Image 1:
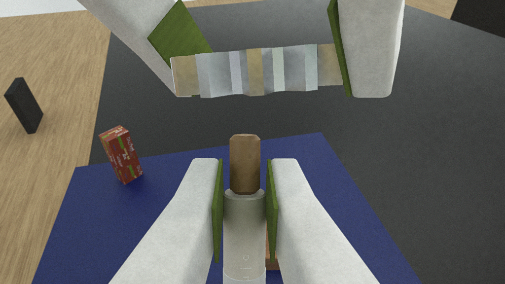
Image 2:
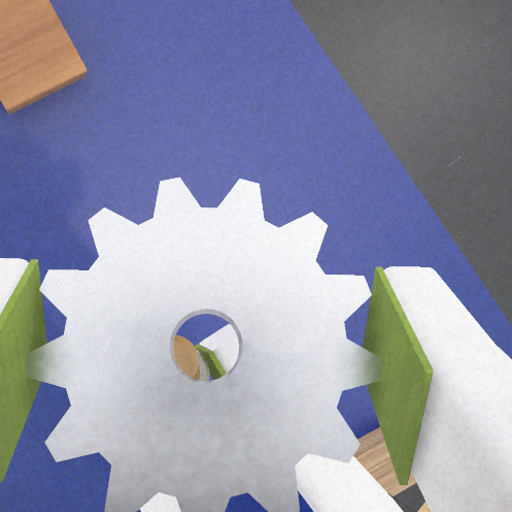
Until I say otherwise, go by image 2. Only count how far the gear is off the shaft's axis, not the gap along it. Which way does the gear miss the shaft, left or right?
right
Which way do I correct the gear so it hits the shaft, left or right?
left
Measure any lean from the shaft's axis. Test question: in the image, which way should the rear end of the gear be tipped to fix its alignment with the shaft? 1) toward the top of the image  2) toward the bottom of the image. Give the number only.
1
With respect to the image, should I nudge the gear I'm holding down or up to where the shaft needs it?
up
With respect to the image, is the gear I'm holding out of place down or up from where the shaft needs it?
down
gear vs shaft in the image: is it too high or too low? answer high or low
low
